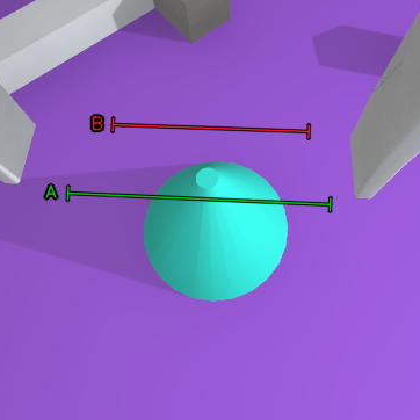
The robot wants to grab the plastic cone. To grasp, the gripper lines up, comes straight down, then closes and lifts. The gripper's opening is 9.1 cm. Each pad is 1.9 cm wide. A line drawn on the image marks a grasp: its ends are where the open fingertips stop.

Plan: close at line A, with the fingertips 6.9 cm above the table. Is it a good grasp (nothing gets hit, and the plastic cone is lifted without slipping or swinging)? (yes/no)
no
